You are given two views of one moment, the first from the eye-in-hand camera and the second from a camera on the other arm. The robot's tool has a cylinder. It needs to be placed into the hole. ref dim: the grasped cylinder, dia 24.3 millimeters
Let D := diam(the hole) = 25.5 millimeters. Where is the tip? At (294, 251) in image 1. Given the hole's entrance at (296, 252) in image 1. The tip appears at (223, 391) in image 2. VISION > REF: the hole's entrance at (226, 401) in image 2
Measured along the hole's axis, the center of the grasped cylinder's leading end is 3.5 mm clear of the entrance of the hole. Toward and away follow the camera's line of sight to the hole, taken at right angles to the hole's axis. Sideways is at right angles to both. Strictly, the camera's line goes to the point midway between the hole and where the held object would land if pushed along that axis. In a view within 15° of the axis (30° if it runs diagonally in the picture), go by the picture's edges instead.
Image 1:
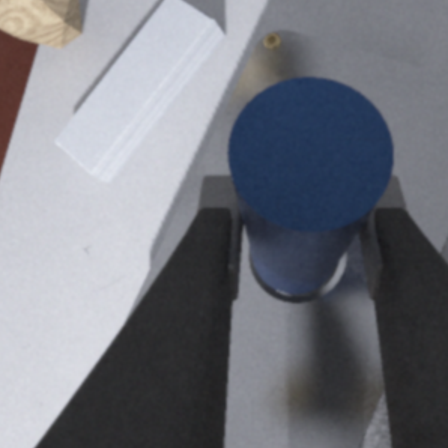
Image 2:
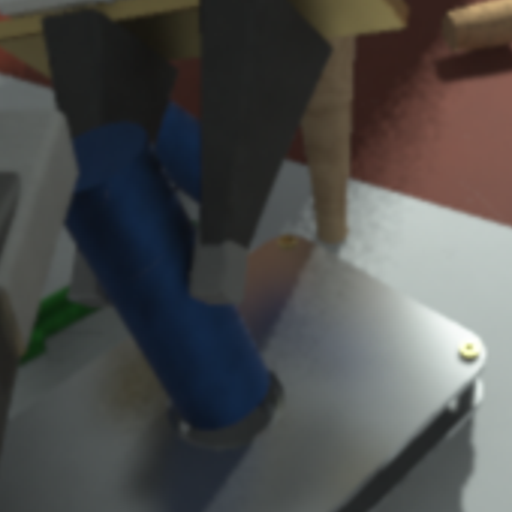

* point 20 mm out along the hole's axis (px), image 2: (217, 345)
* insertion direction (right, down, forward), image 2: [0.04, 0.80, 0.60]
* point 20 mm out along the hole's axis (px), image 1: (278, 241)
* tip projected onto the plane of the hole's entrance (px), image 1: (297, 252)
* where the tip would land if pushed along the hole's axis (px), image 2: (225, 400)
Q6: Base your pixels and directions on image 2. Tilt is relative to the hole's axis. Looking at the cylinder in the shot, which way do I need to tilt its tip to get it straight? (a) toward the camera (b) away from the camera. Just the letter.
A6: b
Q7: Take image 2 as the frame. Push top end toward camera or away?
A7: toward
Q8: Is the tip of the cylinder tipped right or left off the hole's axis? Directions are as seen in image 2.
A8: right
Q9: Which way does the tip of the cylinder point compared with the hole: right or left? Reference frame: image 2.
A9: Right
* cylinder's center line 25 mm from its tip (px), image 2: (184, 320)
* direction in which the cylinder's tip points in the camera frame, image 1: [0.00, 0.27, 0.96]
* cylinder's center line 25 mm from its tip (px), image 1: (298, 230)
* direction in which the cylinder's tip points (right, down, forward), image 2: [0.31, 0.78, 0.55]
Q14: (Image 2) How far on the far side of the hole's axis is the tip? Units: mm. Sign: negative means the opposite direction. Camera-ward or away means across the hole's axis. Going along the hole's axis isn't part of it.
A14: 0.4
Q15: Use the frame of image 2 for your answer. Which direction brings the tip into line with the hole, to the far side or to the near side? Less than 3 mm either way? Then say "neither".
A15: neither
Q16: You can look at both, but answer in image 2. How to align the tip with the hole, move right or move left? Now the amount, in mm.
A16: 0.2 mm right
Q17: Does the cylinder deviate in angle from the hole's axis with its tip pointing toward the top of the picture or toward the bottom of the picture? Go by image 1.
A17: down
